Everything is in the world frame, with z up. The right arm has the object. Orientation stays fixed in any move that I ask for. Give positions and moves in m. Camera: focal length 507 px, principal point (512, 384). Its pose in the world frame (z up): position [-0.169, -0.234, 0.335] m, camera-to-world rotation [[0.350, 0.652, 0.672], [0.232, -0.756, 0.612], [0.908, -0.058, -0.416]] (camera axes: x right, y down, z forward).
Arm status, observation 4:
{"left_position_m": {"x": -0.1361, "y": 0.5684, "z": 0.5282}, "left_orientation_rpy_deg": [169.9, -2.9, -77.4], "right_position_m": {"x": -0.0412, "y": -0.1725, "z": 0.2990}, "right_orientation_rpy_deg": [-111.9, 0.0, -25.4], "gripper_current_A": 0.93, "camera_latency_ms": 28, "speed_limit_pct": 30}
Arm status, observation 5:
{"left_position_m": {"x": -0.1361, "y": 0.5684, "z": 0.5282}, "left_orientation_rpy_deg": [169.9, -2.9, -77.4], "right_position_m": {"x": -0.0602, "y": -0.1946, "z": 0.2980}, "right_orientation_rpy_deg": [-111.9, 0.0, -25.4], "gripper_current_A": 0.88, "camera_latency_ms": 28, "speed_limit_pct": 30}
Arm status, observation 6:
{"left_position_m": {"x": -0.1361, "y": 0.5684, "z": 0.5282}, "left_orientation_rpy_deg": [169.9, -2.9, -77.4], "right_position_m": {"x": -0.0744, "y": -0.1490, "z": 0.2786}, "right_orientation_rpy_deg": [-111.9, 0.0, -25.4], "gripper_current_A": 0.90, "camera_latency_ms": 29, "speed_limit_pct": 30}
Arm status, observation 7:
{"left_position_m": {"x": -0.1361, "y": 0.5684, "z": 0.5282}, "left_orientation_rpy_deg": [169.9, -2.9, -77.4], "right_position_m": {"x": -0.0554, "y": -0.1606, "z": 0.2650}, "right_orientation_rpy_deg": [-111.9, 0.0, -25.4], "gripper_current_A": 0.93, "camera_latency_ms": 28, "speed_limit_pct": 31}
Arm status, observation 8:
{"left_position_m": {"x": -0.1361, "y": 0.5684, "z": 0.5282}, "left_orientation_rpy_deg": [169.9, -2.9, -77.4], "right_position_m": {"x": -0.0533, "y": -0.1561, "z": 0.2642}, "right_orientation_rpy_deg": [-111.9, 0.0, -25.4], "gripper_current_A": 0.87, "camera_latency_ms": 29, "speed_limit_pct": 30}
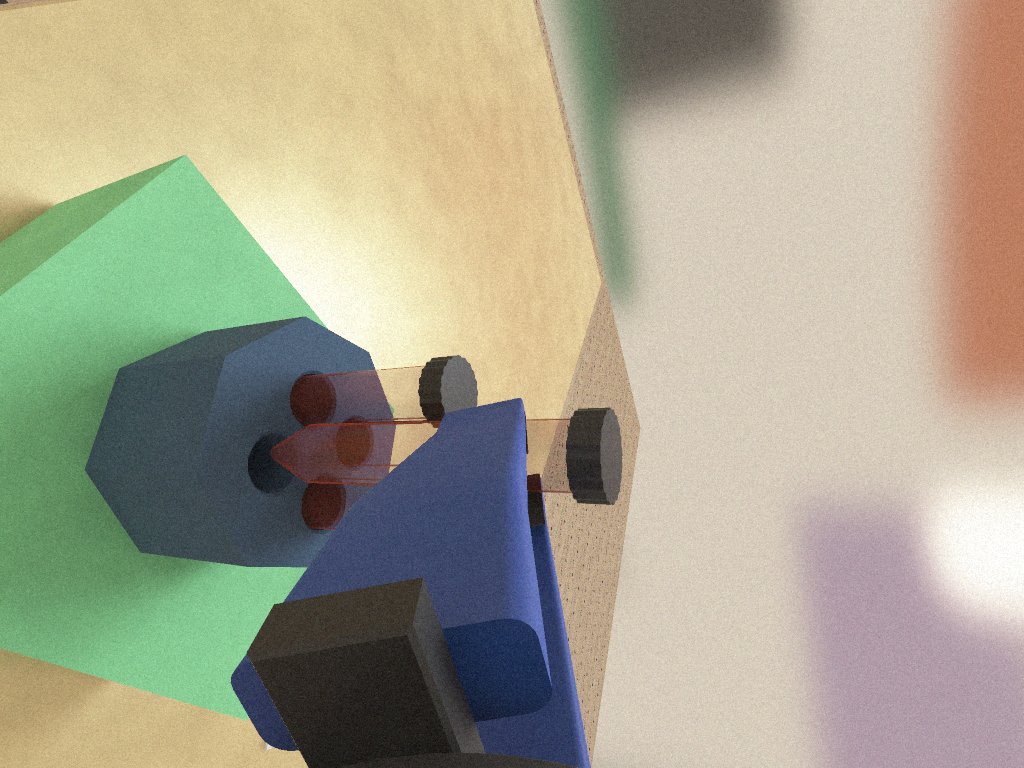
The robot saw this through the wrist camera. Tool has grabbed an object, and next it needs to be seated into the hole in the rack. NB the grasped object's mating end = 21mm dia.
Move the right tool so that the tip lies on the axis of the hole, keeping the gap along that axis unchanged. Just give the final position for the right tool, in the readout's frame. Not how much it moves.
{"x": -0.0492, "y": -0.1580, "z": 0.2642}
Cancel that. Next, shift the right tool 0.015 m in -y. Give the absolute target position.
{"x": -0.0533, "y": -0.1711, "z": 0.2642}
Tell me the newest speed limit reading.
30%
